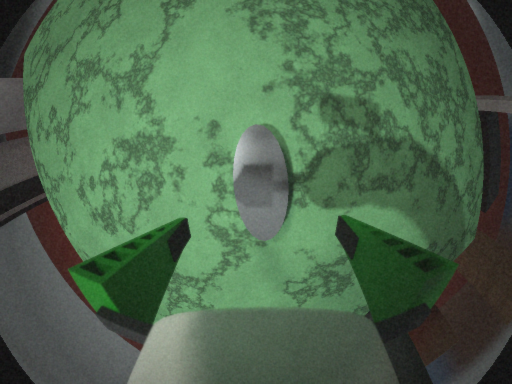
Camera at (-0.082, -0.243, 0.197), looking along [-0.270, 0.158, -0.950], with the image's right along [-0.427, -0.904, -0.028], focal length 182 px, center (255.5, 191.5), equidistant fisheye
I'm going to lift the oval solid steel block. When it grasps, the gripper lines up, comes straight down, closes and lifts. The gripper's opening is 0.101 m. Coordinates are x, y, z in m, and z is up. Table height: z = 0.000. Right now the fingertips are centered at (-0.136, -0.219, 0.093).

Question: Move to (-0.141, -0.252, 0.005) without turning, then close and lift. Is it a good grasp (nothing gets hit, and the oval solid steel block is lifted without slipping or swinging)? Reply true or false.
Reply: false
